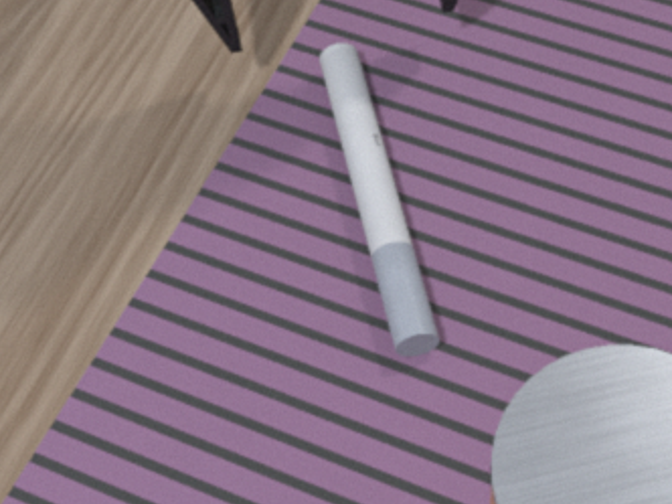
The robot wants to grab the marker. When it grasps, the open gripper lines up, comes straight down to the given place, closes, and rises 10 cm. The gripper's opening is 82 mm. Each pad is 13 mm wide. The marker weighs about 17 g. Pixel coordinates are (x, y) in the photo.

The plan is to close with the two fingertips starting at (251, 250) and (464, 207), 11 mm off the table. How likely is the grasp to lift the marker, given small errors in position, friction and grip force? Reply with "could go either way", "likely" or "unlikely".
could go either way
